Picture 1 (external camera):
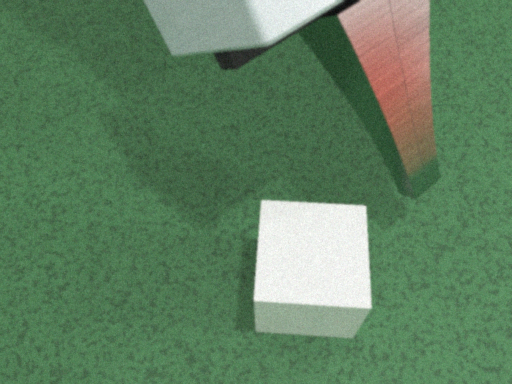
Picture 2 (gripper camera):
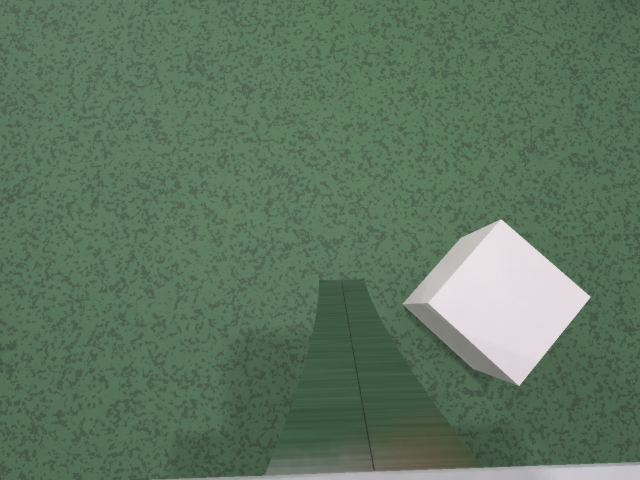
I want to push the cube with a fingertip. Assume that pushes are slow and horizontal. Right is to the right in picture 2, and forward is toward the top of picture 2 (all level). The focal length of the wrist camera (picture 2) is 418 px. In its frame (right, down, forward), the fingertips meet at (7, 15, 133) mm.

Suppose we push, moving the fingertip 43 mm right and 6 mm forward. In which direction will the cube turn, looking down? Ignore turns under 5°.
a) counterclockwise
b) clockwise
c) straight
b

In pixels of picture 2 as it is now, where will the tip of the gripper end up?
(473, 268)
